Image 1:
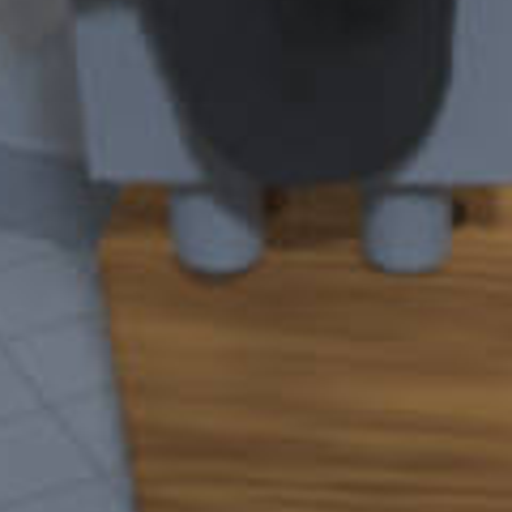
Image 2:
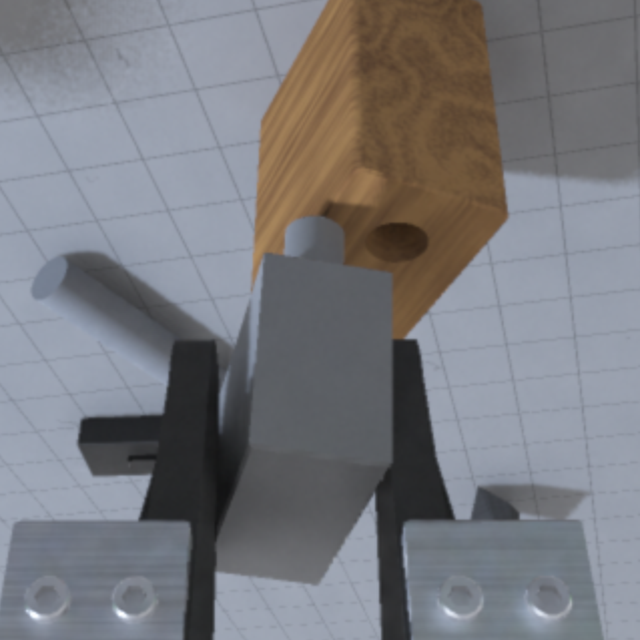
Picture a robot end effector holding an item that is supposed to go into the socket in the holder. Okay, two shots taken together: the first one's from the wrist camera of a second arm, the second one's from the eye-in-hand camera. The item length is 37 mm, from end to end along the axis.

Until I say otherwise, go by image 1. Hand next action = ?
Tilt the item's back end 2.5 deg to the left, pivoting on its tip. Twist it 11.0 deg clockwise, as seen from its back end. Shift the item 2 mm to the right and 10 mm further from the camera. Then guide it straight in.
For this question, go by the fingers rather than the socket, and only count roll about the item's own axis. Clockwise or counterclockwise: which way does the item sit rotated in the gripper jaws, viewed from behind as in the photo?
Clockwise
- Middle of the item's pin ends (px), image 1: (313, 252)
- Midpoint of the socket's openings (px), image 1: (332, 206)
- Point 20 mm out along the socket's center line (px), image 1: (313, 3)
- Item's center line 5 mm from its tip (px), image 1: (310, 203)
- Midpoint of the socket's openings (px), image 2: (370, 276)
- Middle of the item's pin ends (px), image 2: (302, 266)
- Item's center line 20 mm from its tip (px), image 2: (294, 396)
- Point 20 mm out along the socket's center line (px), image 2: (374, 401)
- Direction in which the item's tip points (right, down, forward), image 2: [0.06, -0.79, 0.62]
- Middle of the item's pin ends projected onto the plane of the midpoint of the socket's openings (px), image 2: (302, 257)
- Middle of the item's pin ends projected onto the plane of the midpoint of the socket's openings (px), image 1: (314, 266)
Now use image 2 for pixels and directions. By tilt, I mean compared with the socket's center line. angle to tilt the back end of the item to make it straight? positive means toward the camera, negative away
+2.2°
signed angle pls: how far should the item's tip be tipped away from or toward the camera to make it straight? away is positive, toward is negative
+2.2°
